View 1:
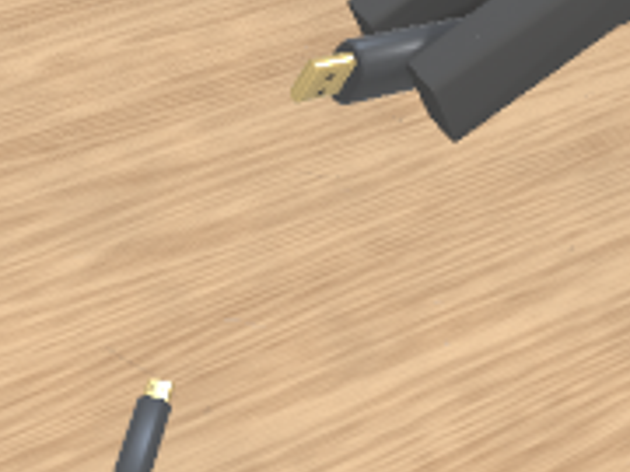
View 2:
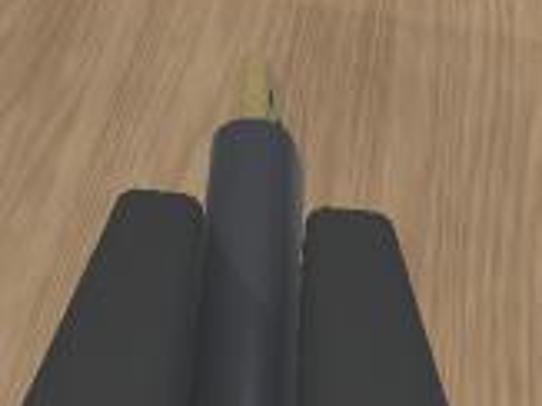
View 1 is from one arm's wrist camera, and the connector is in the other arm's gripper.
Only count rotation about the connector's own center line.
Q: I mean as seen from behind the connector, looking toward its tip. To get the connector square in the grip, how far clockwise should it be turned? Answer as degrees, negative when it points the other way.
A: +15
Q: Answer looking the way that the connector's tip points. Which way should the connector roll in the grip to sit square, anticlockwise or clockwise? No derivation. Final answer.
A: Clockwise
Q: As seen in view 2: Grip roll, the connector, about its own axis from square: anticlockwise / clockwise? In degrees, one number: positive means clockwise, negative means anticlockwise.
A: -15
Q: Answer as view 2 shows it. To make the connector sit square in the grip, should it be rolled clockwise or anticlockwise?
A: Clockwise
